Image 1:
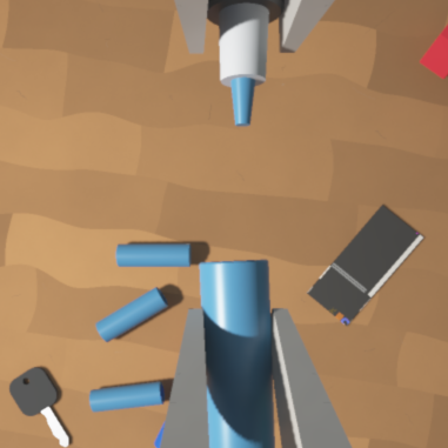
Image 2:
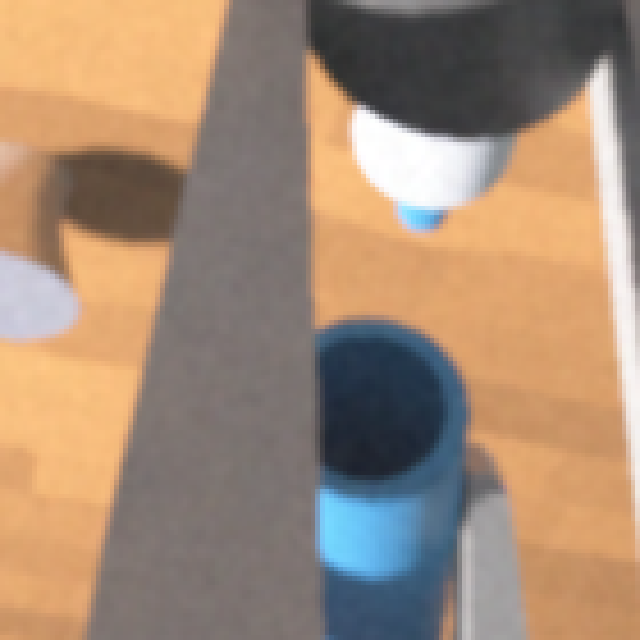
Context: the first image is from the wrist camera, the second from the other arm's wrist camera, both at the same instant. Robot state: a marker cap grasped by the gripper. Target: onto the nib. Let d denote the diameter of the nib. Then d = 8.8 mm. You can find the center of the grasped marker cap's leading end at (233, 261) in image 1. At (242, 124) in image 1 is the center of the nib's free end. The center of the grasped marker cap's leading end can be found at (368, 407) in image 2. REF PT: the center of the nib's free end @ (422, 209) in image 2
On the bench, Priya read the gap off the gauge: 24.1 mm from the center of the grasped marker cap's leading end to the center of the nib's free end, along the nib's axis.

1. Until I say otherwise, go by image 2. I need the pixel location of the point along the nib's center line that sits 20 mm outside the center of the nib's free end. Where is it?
(397, 367)
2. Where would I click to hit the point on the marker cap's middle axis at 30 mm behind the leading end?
(364, 573)
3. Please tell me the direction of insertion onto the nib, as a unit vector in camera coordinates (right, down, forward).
[0.00, -0.57, -0.82]
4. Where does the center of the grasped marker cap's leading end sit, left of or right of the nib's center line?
Left
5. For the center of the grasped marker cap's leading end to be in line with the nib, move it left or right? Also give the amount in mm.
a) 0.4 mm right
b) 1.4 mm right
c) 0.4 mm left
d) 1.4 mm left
b
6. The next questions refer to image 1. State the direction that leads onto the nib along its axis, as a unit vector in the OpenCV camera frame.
[0.00, -1.00, -0.09]
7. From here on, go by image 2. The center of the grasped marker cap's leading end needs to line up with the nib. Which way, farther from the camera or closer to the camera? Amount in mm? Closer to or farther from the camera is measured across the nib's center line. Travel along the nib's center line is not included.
Farther, 1.1 mm
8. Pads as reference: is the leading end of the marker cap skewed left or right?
Left
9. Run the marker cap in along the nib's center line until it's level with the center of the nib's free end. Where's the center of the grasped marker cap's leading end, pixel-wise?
(394, 222)
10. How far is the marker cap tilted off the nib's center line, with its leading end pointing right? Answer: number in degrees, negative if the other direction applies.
-2.6
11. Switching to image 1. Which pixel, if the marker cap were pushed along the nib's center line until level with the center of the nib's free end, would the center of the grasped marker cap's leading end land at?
(234, 123)
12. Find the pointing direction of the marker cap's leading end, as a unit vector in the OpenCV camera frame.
[-0.05, -0.99, -0.09]
